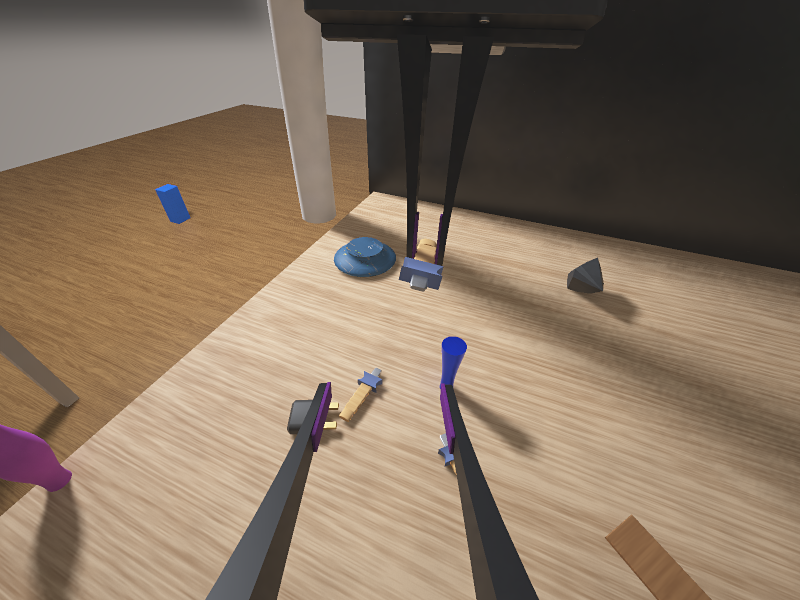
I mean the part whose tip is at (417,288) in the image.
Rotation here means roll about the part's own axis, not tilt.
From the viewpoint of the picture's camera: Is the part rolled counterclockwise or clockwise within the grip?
clockwise

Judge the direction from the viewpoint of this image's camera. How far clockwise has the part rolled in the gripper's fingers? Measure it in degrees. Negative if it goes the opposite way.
9

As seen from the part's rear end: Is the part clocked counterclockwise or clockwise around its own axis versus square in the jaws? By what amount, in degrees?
counterclockwise, 9 degrees
